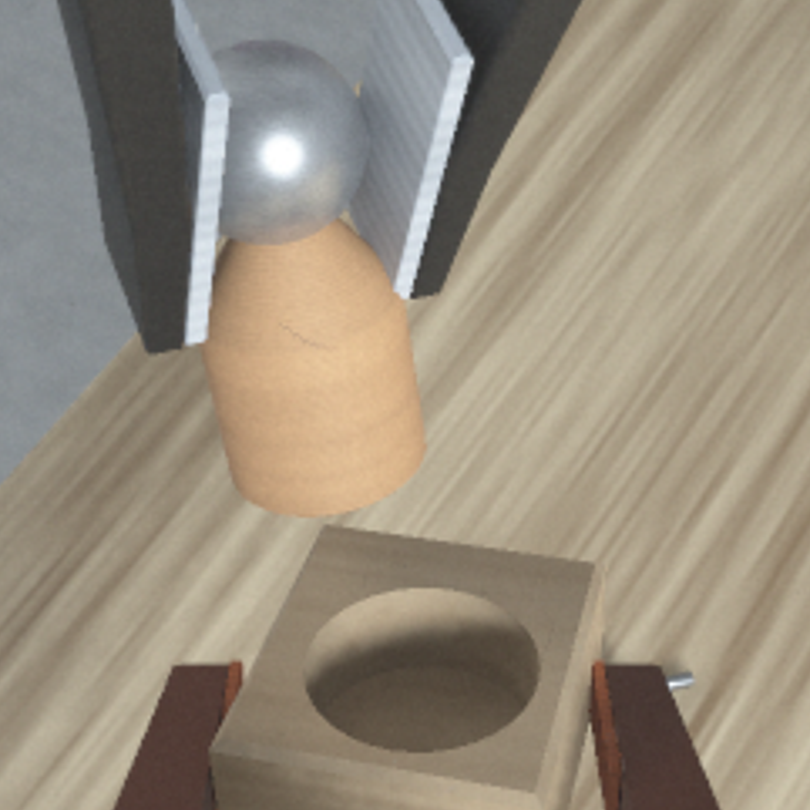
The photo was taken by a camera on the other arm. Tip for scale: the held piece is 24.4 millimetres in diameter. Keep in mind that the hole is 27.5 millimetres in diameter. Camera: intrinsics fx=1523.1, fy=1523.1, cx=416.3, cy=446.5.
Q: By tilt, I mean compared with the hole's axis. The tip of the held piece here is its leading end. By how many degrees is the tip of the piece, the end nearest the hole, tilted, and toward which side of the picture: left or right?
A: 6° to the right

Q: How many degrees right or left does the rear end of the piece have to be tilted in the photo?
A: 6° right.

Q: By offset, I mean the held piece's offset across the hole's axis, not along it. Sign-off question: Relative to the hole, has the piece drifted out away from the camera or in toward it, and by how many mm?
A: Out away from the camera, 24 mm

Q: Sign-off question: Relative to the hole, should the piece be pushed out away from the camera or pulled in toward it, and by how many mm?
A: In toward the camera, 24 mm

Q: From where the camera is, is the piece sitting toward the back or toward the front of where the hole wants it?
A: back

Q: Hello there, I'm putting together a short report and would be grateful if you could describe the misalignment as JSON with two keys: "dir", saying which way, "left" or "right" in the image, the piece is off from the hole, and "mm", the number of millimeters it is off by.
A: {"dir": "left", "mm": 10}
